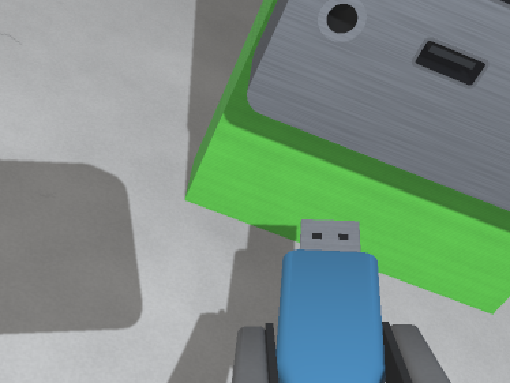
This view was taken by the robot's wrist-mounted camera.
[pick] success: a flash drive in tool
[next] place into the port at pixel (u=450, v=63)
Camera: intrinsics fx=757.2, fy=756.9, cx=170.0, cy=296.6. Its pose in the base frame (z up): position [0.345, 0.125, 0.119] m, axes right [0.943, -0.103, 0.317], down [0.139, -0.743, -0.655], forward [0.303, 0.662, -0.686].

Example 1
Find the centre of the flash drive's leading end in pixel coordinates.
(329, 228)

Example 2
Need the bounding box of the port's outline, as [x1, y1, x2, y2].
[413, 39, 486, 86]

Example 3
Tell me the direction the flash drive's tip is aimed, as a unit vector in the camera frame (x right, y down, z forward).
[0.15, -0.68, 0.72]

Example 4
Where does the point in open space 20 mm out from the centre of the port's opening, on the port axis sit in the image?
(462, 115)

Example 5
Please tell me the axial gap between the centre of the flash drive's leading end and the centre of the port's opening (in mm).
14.9

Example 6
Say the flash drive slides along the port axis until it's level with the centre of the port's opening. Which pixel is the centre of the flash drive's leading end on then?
(329, 187)

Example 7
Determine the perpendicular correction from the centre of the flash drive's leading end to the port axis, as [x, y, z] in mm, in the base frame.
[7.4, -2.1, 35.7]

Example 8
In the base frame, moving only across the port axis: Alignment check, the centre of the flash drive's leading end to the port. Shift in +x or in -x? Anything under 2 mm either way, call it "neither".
+x

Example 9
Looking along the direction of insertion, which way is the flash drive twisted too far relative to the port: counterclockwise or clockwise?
counterclockwise

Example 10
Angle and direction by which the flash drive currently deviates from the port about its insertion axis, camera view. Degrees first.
23° counterclockwise

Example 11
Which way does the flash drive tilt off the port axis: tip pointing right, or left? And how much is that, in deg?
0 deg

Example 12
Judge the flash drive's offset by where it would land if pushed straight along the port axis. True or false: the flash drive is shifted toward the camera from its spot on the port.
False

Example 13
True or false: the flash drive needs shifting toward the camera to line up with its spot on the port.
True

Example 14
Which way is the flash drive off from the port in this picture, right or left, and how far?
Left, 26.5 mm

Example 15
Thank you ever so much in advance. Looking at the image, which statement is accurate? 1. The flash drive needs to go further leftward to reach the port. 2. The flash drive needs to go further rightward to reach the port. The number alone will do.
2

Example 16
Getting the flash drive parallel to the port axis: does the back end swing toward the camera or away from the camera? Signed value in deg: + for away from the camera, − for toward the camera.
0

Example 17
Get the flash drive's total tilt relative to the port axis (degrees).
0
